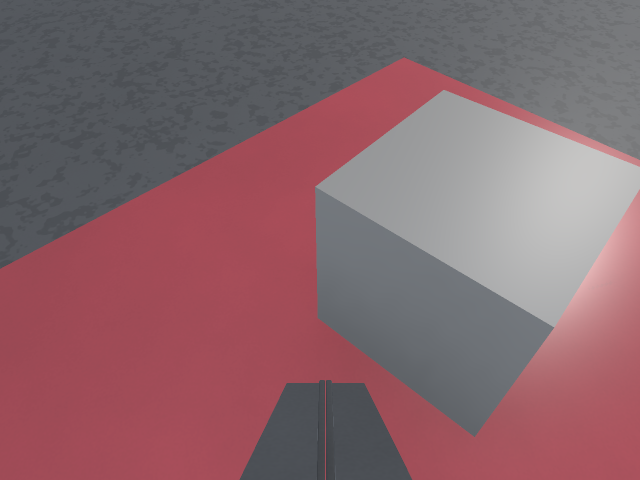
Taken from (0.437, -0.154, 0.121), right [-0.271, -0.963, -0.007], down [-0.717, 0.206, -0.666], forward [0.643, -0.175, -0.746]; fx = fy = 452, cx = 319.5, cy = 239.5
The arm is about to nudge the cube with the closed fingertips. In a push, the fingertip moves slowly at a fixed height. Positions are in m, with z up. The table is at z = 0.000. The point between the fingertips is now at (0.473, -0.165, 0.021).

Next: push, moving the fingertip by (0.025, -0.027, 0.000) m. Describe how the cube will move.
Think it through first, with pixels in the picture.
The push goes from (325, 418) to (396, 299).
In the picture, it goes mostly up.
The center of mass is at (458, 255). Projected to the push's height, it's at (453, 269).
The push's line passes left of the center of mass.
Pushing up, left of the center of mass, turns it clockwise.
Answer: It slides, and turns clockwise by about 5° (seen from above).

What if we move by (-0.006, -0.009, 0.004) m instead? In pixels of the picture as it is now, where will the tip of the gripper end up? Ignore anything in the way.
(374, 427)

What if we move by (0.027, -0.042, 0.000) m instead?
(446, 279)

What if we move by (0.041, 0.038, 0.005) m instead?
(136, 295)

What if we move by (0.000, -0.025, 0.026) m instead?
(455, 329)

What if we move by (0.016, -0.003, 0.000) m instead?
(319, 352)

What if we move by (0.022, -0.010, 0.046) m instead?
(343, 186)

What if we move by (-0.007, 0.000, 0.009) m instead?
(336, 437)
